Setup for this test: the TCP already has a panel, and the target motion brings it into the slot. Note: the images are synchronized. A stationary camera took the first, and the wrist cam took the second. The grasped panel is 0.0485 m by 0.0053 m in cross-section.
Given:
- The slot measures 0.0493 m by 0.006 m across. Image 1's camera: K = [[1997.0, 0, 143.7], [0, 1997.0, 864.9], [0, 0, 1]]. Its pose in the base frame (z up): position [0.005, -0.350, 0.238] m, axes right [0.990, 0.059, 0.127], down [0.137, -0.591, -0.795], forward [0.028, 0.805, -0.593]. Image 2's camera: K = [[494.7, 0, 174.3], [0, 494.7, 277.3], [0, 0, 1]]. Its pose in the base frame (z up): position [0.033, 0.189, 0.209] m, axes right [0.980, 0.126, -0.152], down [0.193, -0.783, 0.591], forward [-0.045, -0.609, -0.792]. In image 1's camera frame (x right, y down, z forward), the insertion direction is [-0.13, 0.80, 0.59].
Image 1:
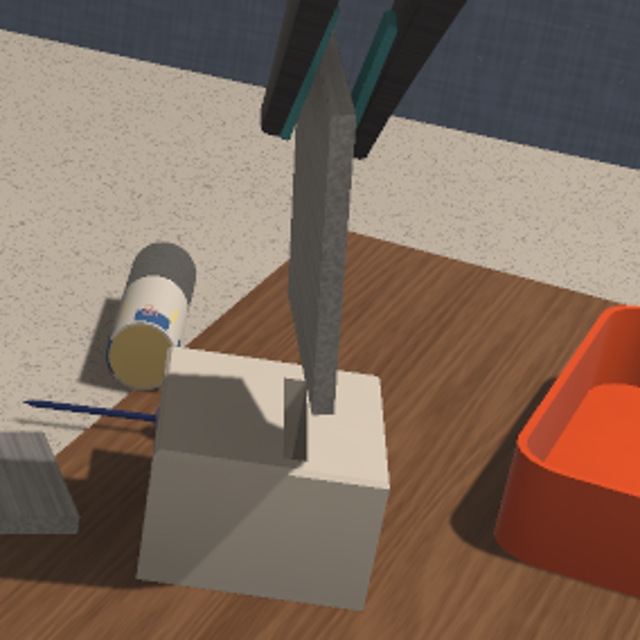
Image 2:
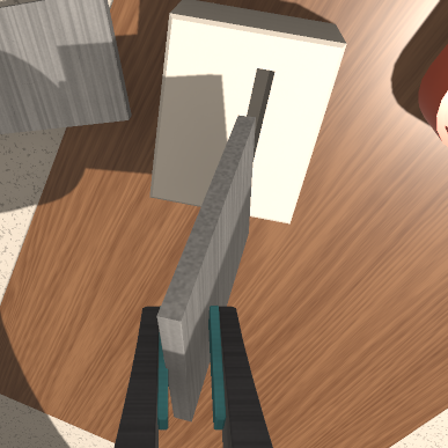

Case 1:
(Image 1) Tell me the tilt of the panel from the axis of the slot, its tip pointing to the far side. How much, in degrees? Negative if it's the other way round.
+15

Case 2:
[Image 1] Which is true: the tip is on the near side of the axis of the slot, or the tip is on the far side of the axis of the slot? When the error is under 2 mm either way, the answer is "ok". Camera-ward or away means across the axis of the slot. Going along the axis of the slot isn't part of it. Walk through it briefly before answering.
Image 1: tip at (310, 352), slot at (295, 418)
Image 2: tip at (244, 180), slot at (249, 140)
Let g be the gap along the axis, d the offset away from image 1's camera, and s the offset to the right in image 1
s ≈ 0.6 mm
In image 1 it looks 16.0 mm out along the axis: 0.92 g + 0.39 d = 16.0
In image 2 it looks 12.9 mm out along the axis: 0.36 g - 0.91 d + 0.2 s = 12.9
Solving: g = 20.0 mm, d = -6.1 mm
Answer: Near side

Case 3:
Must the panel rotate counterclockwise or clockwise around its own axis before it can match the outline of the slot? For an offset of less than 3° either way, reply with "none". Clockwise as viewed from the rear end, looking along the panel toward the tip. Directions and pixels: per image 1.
Clockwise

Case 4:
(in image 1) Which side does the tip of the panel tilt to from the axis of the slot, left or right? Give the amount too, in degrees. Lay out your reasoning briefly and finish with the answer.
Tip at (310, 352)
50 mm back along its center line: (321, 166)
If it were straight, that would be at (348, 144)
The difference has a component of 22.6 px left
At about 4.44 px/mm, that's 22.6 / 4.44 = 5.1 mm
Its rear end leans asin(5.1 / 50) = 6° that way, so its tip points right
Answer: Right, 6°
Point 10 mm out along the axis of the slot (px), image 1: (302, 380)
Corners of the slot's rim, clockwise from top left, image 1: (283, 377), (306, 381), (307, 461), (283, 458)
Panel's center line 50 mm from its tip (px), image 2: (205, 294)
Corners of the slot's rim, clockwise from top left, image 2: (257, 68), (275, 71), (243, 202), (228, 199)
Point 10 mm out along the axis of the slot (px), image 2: (248, 151)
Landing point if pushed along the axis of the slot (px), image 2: (246, 156)
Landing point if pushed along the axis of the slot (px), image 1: (295, 428)

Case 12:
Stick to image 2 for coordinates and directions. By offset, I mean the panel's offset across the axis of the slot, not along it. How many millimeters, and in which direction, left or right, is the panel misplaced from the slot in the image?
0.7 mm, left

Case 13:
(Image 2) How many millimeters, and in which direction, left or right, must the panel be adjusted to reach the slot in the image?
0.7 mm, right

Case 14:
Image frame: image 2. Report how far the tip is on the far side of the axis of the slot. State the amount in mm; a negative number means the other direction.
+6.1

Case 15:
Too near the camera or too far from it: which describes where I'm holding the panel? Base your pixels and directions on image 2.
Too far from it.
